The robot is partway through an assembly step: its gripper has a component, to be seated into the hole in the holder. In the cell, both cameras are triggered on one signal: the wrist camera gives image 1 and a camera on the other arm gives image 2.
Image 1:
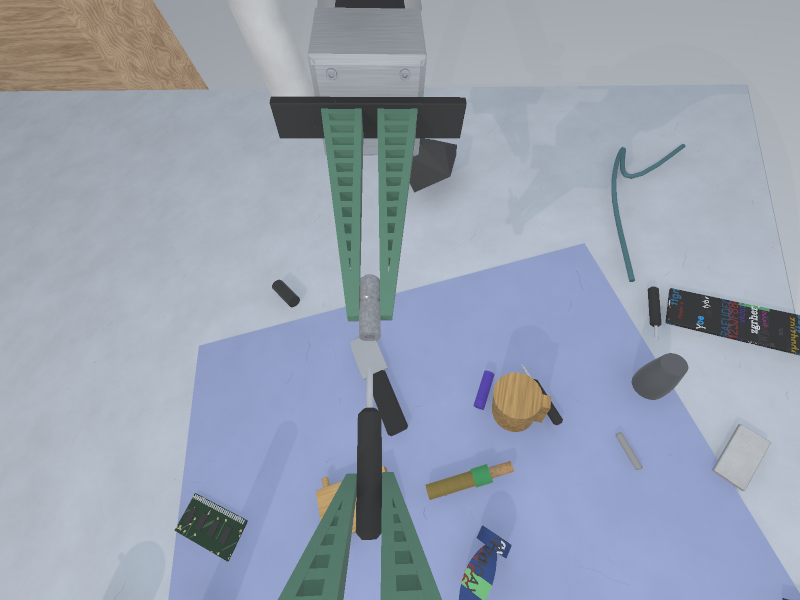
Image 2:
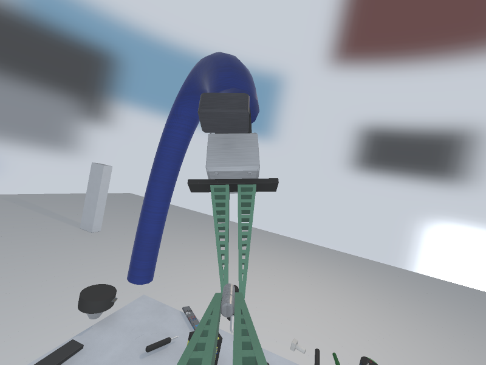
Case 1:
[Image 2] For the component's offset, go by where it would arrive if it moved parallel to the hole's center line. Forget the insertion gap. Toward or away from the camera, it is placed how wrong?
Too far away from the camera
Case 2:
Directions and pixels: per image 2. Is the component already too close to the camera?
No
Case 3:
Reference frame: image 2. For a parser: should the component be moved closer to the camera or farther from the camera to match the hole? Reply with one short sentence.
It should be moved closer to the camera.
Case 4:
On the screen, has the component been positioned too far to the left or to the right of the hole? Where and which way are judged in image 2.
It has been positioned too far to the right.
